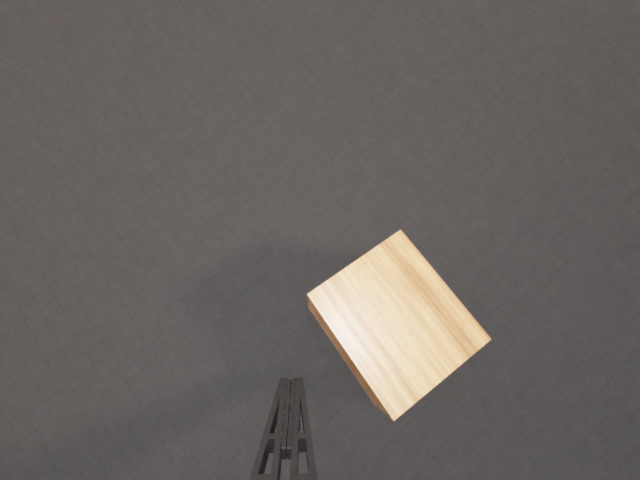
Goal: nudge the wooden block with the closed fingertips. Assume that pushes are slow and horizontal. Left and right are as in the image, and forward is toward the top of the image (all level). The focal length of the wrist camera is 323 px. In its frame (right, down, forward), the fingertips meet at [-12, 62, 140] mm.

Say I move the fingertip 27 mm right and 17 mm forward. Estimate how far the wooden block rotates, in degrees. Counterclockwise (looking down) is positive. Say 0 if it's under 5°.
0
